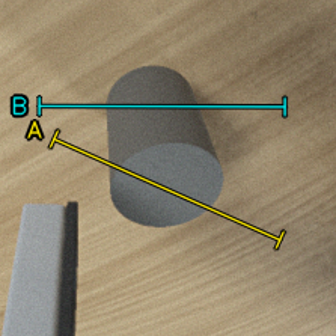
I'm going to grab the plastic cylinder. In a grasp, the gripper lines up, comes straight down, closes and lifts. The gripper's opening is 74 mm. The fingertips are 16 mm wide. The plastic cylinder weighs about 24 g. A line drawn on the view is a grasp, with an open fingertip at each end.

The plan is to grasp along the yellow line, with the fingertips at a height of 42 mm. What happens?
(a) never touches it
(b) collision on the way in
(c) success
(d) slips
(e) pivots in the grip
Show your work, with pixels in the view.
Open fingertips: (54, 139) and (279, 240)
Way in: clear.
Between the pads: nothing. They close 3 mm short of it.
Answer: a
